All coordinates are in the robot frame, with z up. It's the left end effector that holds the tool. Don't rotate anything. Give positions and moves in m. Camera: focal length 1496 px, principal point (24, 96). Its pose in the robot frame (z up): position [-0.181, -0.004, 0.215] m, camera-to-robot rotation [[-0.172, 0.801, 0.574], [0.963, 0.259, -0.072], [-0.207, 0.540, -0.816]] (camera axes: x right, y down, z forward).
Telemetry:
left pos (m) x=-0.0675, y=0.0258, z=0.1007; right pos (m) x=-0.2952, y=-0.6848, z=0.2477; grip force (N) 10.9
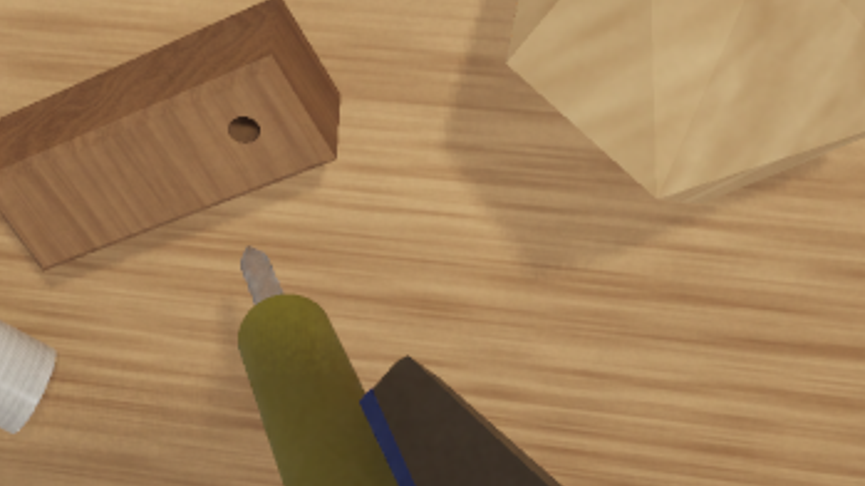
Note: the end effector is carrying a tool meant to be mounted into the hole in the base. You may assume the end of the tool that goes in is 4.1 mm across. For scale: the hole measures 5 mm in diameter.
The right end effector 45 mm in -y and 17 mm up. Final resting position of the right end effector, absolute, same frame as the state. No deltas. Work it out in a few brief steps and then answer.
Now at x=-0.2952, y=-0.6848, z=0.2477
Move by x=0.0000, y=-0.0450, z=0.0170
x: -0.2952 + 0.0000 = -0.2952
y: -0.6848 - 0.0450 = -0.7298
z: 0.2477 + 0.0170 = 0.2647
Final answer: x=-0.2952, y=-0.7298, z=0.2647

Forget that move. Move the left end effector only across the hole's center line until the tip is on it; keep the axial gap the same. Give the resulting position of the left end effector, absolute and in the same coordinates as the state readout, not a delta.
x=-0.0687, y=0.0225, z=0.1007
